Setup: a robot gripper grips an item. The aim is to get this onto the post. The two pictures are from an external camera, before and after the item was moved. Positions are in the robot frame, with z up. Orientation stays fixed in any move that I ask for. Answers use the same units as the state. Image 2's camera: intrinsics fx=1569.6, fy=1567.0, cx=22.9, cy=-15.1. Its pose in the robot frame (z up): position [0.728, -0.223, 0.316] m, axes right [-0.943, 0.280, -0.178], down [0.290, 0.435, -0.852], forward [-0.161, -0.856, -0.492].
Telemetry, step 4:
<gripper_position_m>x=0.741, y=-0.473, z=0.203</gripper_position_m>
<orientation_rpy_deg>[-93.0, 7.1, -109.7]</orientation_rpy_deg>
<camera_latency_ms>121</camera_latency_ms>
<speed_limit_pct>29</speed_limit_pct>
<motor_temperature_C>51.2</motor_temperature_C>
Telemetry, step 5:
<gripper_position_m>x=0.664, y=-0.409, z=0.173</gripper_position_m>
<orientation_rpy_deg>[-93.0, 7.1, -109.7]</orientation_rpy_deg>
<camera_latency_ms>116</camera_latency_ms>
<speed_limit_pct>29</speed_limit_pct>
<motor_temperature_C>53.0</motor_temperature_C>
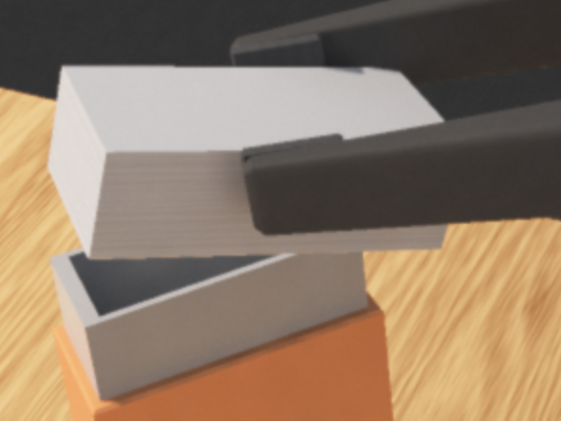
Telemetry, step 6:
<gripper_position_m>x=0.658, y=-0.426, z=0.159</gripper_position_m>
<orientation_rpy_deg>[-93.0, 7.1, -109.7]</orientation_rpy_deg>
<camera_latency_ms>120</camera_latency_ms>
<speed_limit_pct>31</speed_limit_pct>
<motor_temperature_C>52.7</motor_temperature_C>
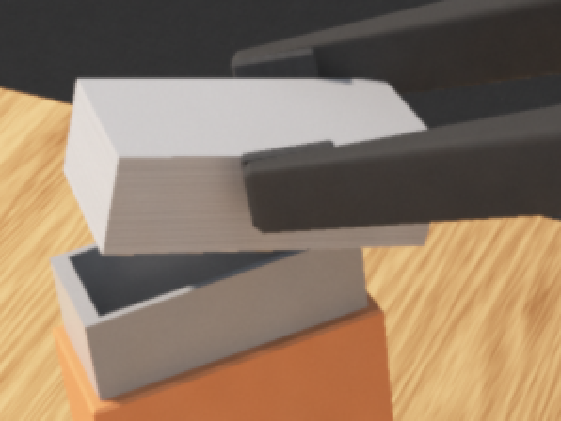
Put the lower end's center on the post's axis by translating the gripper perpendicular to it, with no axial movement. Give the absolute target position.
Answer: x=0.664, y=-0.432, z=0.159
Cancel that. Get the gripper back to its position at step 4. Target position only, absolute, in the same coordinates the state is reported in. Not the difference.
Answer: x=0.741, y=-0.473, z=0.203
